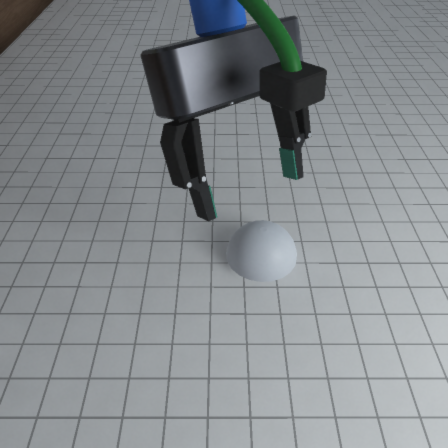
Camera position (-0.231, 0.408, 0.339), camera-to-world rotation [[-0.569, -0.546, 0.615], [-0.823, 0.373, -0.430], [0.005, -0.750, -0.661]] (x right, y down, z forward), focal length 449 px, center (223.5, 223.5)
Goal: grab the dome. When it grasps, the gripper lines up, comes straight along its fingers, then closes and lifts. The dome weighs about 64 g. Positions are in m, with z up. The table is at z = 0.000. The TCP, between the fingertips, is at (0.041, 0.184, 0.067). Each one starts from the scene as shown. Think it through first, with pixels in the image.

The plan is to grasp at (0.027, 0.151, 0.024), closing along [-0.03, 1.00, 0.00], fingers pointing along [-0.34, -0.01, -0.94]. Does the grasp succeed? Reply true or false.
Open fingertips: (246, 242) and (316, 206)
Their height above the table: 0.024 m
Way in: a finger hits the dome at (244, 234).
Answer: false

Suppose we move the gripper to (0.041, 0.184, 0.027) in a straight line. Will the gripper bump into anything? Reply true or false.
Path of the gripper's tip: (252, 195) to (250, 226)
Height above the table: 0.067 m to 0.027 m
Nothing is in the way.
Answer: false

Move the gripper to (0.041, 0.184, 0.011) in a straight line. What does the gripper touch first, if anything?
Path of the gripper's tip: (252, 195) to (250, 237)
Height above the table: 0.067 m to 0.011 m
Nothing is in the way.
Answer: Nothing
